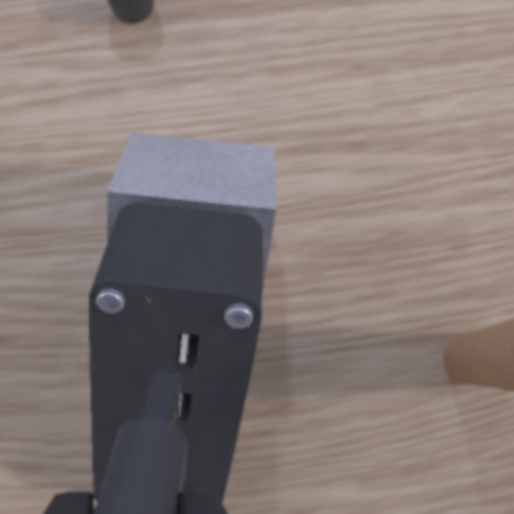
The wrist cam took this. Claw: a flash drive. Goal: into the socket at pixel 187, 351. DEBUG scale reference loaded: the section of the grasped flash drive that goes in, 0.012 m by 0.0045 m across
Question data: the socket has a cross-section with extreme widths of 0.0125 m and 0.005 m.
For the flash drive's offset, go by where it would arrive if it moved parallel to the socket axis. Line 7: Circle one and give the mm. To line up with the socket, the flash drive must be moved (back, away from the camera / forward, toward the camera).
Back, away from the camera, 34 mm
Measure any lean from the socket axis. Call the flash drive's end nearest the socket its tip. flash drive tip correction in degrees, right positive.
-2
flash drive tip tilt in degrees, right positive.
2
